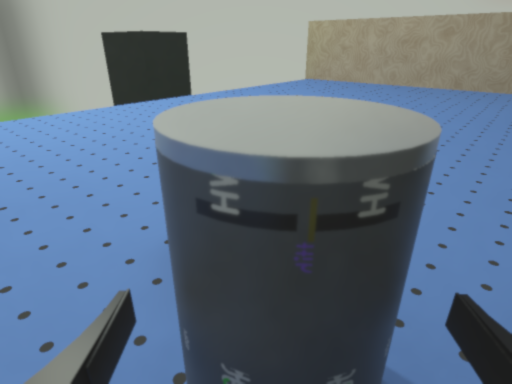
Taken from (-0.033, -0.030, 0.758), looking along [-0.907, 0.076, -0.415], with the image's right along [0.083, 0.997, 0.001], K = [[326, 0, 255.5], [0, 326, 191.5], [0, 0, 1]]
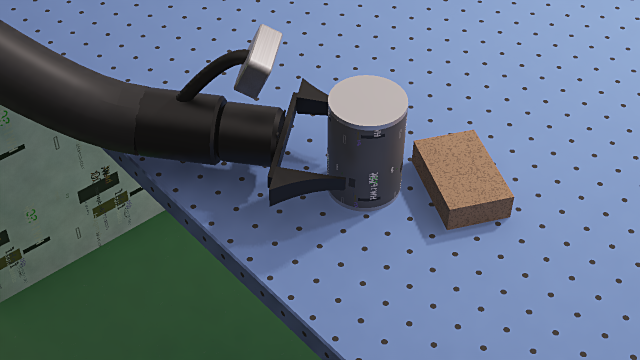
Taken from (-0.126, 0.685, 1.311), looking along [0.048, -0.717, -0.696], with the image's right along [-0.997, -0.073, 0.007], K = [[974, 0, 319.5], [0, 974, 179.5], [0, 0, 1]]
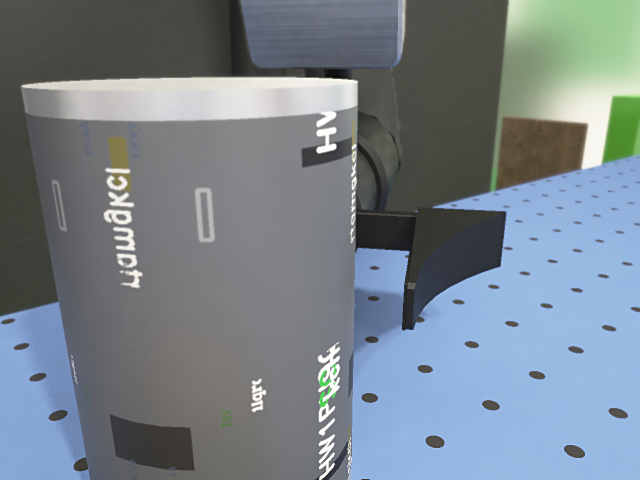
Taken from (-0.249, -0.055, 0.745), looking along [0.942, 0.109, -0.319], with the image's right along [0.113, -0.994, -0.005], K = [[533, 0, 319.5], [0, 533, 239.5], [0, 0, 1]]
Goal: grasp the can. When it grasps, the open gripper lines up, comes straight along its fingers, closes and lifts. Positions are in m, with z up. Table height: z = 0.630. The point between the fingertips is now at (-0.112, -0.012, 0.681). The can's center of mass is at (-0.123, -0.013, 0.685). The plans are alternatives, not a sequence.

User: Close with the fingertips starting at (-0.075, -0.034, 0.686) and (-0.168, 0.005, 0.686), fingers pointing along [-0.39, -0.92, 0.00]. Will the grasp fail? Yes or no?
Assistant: No

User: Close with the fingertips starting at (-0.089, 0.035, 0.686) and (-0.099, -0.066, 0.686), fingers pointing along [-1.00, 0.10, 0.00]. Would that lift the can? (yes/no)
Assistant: no

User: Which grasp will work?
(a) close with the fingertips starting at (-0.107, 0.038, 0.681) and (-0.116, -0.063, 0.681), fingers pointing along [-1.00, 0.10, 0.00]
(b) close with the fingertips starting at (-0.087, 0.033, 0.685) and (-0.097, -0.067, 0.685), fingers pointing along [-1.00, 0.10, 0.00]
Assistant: (a)

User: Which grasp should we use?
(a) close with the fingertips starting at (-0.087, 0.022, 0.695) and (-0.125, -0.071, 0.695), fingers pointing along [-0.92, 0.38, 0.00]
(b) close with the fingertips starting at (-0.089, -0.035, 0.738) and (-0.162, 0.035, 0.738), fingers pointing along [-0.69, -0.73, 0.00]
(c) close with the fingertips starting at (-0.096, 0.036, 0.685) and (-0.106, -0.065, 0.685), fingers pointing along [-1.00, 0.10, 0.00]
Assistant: (b)

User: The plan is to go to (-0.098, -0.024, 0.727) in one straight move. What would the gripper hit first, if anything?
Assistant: Nothing

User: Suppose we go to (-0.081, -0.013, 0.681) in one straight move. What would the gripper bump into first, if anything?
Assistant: Nothing

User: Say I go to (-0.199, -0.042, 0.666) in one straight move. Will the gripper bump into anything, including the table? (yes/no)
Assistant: yes

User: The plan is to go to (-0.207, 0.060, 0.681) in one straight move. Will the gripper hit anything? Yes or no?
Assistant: Yes

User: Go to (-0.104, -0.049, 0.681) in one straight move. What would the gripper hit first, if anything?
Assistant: The can
